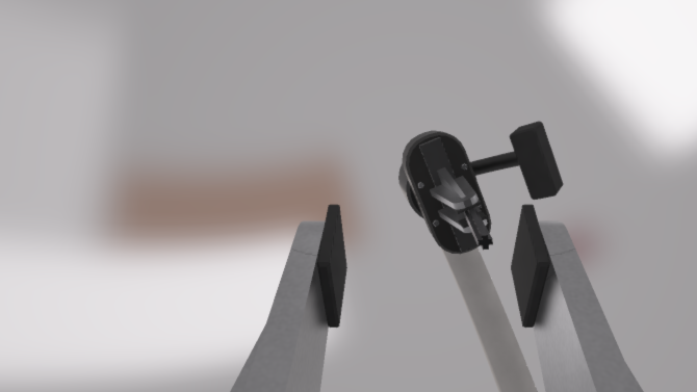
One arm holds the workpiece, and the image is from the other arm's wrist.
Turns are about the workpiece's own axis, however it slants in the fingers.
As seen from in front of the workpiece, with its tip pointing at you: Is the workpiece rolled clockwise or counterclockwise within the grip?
Clockwise
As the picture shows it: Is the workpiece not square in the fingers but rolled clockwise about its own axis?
Yes
